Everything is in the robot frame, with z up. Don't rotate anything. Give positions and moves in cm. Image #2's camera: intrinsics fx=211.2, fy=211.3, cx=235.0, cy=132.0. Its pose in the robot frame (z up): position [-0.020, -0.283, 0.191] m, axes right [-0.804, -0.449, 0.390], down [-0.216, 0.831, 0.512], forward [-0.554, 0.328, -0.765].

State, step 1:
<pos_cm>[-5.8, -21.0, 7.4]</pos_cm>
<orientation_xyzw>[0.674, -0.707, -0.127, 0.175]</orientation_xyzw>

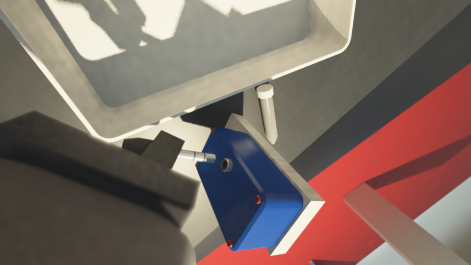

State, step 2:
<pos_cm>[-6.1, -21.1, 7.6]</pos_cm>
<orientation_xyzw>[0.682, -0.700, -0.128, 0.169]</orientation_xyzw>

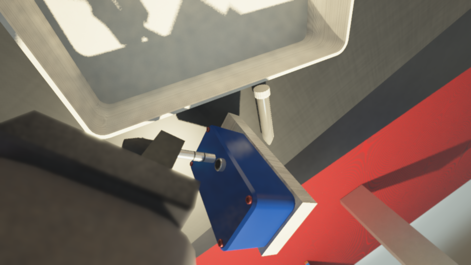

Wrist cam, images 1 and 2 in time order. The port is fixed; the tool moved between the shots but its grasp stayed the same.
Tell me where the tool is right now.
[-6.1, -21.1, 7.6]
